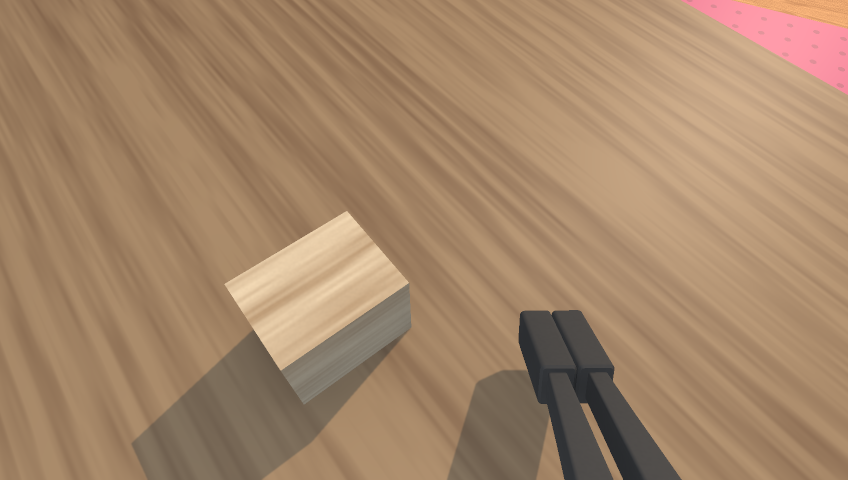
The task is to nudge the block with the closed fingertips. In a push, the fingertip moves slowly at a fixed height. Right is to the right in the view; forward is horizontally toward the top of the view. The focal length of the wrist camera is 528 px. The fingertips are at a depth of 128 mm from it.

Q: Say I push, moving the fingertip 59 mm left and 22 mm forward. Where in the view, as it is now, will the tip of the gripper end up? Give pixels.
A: [316, 250]

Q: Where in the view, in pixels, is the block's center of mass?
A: [325, 307]

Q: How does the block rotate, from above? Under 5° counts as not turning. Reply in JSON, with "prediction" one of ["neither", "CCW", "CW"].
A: {"prediction": "CCW"}
